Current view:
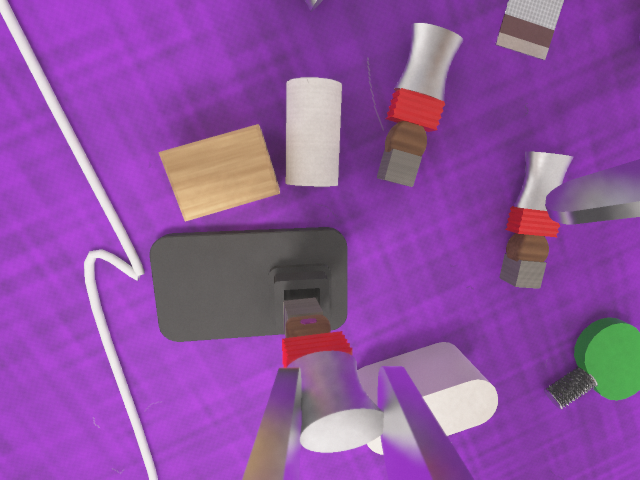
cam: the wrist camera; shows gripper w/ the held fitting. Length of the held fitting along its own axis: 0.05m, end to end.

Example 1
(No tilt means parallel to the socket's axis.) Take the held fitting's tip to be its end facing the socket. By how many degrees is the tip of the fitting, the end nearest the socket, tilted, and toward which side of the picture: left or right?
7° to the left

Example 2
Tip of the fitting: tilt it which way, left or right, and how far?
7° to the right

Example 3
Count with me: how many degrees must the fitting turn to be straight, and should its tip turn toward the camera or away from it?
4 degrees, away from the camera.

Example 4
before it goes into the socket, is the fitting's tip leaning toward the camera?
yes

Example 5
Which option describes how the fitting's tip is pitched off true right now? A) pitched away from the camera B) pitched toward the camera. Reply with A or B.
B

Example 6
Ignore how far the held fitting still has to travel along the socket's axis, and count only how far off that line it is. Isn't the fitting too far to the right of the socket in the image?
No

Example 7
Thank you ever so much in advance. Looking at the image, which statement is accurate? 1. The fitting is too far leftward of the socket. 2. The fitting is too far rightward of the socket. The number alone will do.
1
